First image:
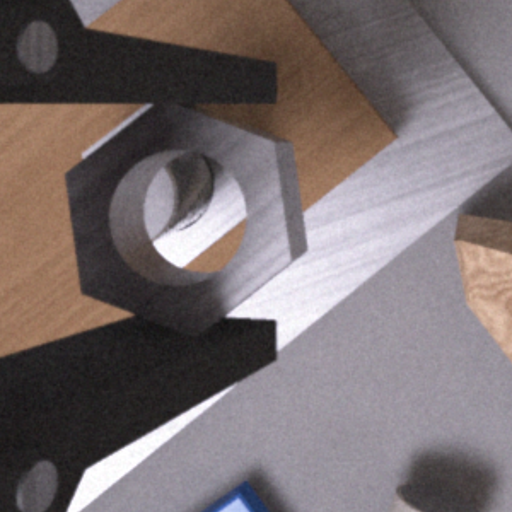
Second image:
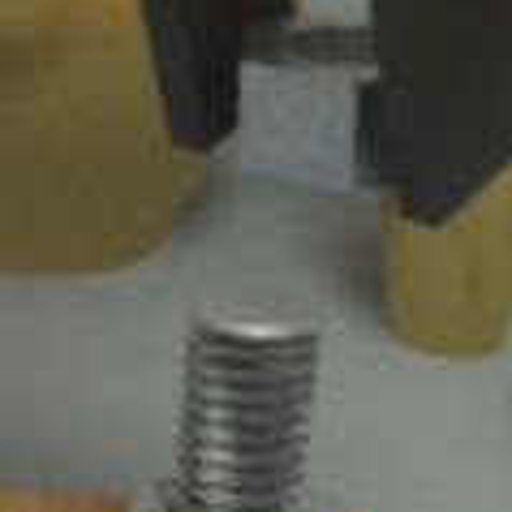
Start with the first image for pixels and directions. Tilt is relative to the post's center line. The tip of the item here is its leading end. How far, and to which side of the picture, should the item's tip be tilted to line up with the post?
3.1° to the left
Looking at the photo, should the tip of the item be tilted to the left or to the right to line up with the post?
To the left.
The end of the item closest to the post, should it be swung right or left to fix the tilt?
It should be swung left.
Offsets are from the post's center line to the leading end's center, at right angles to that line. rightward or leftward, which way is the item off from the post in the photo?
rightward
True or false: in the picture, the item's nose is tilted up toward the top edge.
False
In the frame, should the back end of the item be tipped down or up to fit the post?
down
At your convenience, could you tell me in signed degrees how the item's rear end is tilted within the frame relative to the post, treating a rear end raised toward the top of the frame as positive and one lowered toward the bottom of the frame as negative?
+2.1°
